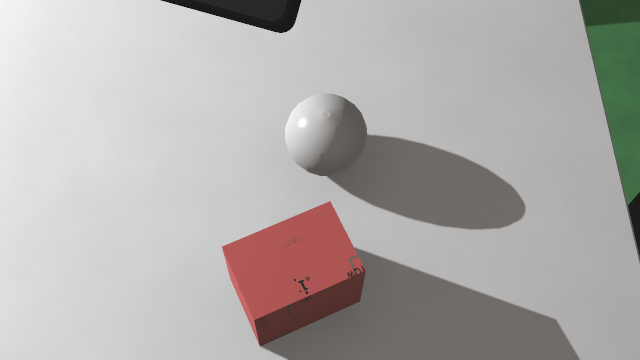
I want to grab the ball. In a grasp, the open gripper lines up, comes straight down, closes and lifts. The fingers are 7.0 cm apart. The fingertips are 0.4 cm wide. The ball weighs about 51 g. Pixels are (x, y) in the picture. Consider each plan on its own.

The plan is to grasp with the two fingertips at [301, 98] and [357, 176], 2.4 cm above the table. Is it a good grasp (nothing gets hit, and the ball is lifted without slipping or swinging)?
Yes

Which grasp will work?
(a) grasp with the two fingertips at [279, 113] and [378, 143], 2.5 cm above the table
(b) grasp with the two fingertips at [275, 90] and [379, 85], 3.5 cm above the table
(a)

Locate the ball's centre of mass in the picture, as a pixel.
[326, 134]

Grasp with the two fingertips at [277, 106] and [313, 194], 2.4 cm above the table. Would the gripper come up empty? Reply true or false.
true

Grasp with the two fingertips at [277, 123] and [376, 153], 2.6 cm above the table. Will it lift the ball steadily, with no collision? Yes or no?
Yes

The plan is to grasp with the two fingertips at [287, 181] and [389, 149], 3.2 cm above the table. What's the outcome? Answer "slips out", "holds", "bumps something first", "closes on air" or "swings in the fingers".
slips out

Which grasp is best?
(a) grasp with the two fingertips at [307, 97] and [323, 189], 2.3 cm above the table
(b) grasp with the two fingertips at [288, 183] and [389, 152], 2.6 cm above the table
(a)

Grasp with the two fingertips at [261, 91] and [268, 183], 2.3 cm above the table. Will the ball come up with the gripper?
No

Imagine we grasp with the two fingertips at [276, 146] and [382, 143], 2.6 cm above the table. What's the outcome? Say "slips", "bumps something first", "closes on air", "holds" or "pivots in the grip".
holds
